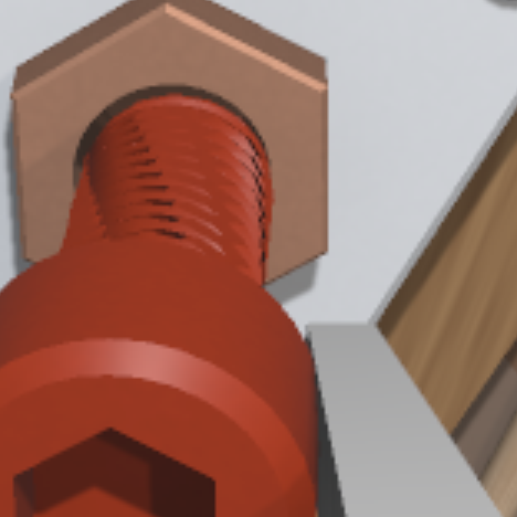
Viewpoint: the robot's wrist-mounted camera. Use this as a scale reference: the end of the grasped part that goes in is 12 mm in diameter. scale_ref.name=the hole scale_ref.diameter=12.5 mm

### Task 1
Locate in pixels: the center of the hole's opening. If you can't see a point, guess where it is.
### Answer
[171, 176]

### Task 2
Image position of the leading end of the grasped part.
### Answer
[178, 180]

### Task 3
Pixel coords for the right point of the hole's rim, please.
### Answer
[270, 181]

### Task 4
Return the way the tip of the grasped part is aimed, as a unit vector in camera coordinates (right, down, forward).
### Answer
[0.10, -0.45, 0.89]

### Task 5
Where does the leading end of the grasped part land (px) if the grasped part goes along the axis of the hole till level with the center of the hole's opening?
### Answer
[179, 166]

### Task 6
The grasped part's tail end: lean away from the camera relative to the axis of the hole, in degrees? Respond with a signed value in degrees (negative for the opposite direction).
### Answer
0

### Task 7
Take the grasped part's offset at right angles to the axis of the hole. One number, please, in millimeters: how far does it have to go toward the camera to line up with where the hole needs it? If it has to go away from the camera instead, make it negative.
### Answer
-1 mm

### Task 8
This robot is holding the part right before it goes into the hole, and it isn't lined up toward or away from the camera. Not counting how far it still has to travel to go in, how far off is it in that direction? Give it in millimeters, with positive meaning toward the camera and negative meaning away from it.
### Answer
+1 mm

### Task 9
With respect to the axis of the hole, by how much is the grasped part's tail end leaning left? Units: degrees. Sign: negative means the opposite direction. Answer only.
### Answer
3

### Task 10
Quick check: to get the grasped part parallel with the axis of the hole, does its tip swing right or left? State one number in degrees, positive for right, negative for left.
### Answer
-3
